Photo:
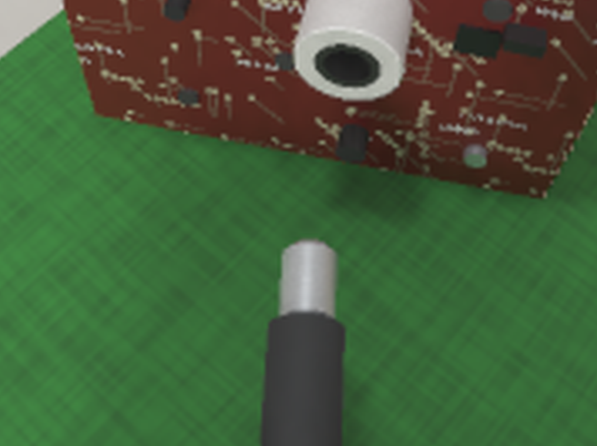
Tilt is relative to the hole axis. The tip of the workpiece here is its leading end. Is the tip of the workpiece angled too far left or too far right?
Too far left
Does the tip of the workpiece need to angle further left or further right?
Further right
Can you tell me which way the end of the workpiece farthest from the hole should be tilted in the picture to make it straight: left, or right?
Left
